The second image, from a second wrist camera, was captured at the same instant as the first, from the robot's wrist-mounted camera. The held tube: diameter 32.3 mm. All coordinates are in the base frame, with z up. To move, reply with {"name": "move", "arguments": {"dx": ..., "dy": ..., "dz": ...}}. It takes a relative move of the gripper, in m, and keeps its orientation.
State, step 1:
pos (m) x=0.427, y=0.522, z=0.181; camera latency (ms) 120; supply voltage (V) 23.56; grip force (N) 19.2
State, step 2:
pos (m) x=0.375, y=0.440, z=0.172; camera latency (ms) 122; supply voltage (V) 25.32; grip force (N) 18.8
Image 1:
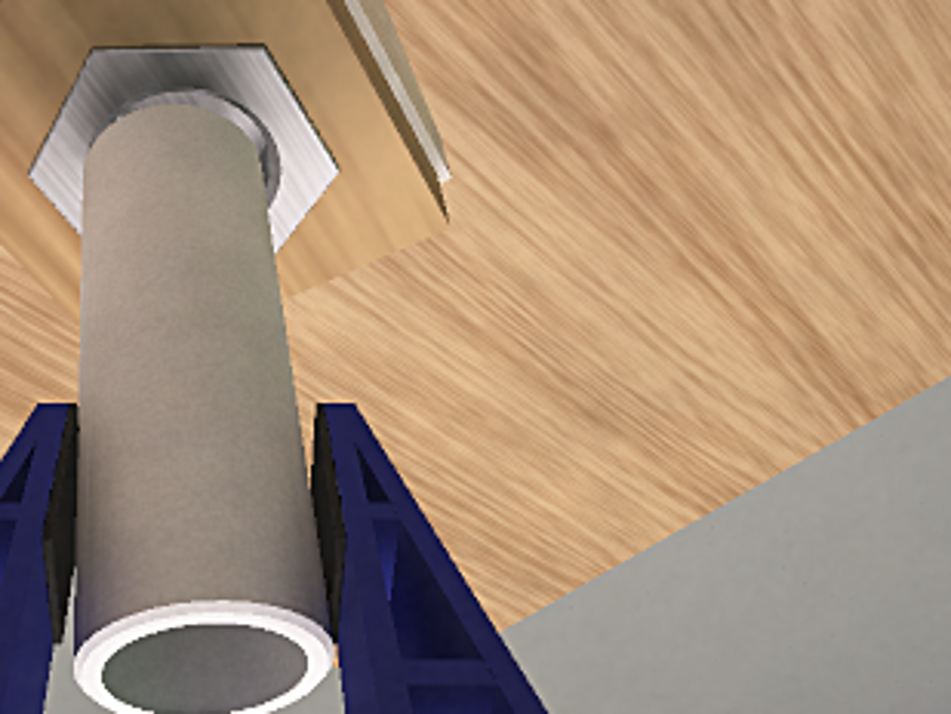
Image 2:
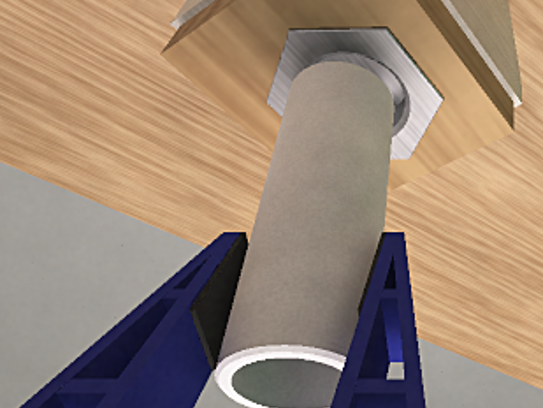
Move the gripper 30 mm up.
{"name": "move", "arguments": {"dx": 0.000, "dy": 0.000, "dz": 0.030}}
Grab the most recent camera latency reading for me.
122 ms
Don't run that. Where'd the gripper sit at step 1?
x=0.427, y=0.522, z=0.181
